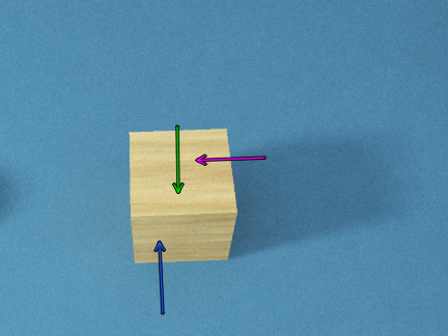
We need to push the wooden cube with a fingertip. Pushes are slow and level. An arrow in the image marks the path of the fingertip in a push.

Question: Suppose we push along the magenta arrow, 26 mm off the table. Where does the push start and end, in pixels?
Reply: From (264, 157) to (197, 160)

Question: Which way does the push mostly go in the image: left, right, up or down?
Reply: left

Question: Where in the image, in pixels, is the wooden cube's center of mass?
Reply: (179, 197)

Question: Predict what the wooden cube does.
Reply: It slides, and turns counterclockwise by about 30° (seen from above).
